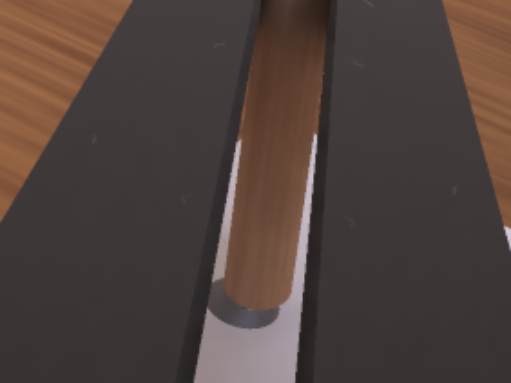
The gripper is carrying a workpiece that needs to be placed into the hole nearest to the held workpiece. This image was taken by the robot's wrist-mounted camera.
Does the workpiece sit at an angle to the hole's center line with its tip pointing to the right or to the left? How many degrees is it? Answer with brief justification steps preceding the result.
Tip at [256, 291]
30 mm back along its center line: [291, 35]
If it were straight, that would be at [320, 29]
The difference has a component of 27.0 px to the left
At about 10.2 px/mm, that's 27.0 / 10.2 = 2.6 mm
Its back end leans asin(2.6 / 30) = 5° that way, so its tip points to the right
So: 5 degrees right
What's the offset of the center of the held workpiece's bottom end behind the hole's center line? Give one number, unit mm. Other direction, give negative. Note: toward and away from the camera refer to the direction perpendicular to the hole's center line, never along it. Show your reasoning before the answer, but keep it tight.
Tip at [256, 291], hole at [242, 302]
Gap along the axis ≈ 1.7 mm
Pushed straight in, it lands at [253, 305]
Its miss has a component of 0.5 px toward the viewer
Scale that way ≈ 6.22 px/mm
Offset = 0.5 / 6.22 = 0.1 mm
So: -0.1
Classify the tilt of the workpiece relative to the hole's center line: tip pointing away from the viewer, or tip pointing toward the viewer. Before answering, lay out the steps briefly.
Tip at [256, 291]
30 mm back along its center line: [291, 35]
If it were straight, that would be at [320, 29]
The difference has a component of 11.5 px toward the viewer
At about 4.49 px/mm, that's 11.5 / 4.49 = 2.6 mm
Its back end leans asin(2.6 / 30) = 5° that way, so its tip points away from the viewer
So: Away
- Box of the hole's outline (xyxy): [204, 277, 279, 328]
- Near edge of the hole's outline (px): [235, 326]
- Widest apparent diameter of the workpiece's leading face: 52 px
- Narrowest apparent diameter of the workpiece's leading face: 36 px
